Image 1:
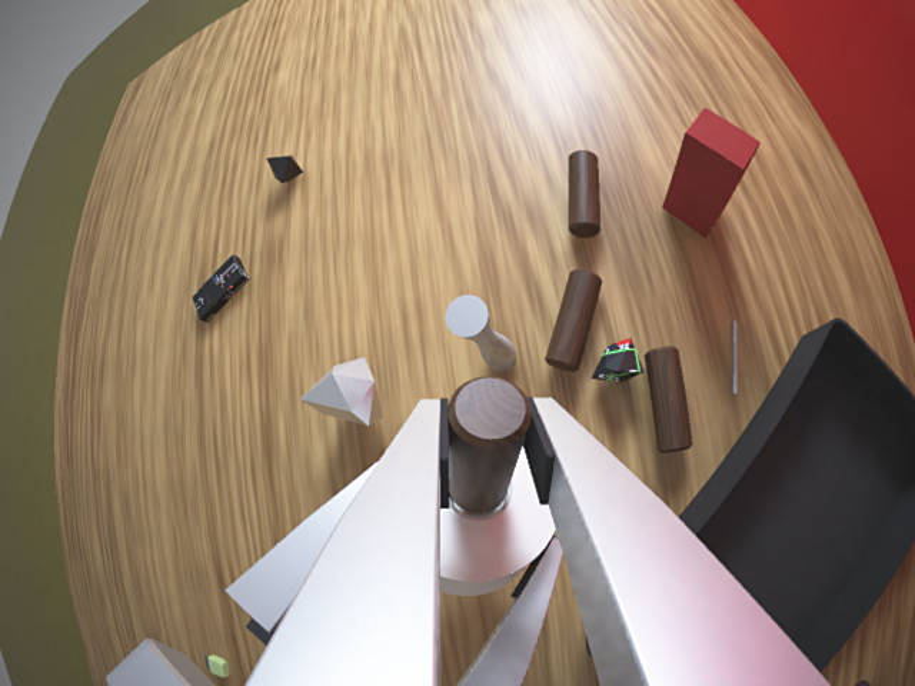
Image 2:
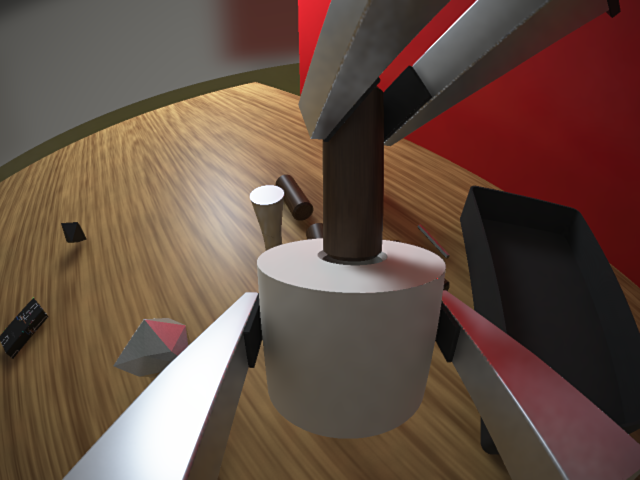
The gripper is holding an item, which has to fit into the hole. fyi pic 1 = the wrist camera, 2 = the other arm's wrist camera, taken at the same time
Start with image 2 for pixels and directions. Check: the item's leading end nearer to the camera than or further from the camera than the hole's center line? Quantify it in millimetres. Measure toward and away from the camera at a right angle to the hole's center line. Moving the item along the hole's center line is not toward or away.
Nearer, 0.2 mm
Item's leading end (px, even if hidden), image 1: (478, 487)
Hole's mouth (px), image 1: (478, 487)
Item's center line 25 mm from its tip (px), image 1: (481, 464)
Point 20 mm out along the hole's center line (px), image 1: (481, 469)
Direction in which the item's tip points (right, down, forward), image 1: [-0.01, 0.62, 0.78]
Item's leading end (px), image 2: (352, 254)
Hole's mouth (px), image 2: (352, 254)
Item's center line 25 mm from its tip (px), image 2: (353, 191)
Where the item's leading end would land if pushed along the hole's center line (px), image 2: (352, 255)
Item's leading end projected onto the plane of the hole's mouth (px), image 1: (478, 488)
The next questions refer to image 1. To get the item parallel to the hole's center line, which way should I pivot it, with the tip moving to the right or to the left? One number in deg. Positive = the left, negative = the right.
0
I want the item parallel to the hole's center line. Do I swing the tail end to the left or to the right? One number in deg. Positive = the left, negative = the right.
0
